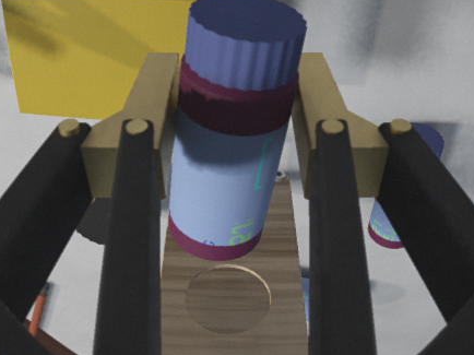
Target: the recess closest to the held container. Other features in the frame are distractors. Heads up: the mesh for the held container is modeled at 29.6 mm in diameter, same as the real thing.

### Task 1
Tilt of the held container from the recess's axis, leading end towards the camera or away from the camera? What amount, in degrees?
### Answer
0.2 degrees towards
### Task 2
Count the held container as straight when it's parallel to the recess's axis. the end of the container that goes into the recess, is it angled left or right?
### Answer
left
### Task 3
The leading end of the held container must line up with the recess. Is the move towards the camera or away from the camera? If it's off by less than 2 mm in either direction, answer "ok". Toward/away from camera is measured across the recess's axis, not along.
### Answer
ok
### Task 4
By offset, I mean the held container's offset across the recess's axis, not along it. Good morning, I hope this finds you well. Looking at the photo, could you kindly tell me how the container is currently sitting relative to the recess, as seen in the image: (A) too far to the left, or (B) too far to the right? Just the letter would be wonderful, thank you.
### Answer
A
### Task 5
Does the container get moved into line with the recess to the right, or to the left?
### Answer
right
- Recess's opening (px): (227, 297)
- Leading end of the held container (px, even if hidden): (214, 228)
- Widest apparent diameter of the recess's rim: 86 px
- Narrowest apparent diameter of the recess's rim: 69 px
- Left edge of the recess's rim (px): (184, 296)
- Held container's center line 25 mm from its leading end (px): (224, 171)
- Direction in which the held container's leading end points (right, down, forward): [-0.13, 0.86, 0.50]
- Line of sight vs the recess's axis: 33.8 degrees
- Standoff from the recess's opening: 39.0 mm
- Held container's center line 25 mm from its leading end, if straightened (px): (215, 170)
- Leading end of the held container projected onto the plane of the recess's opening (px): (215, 296)
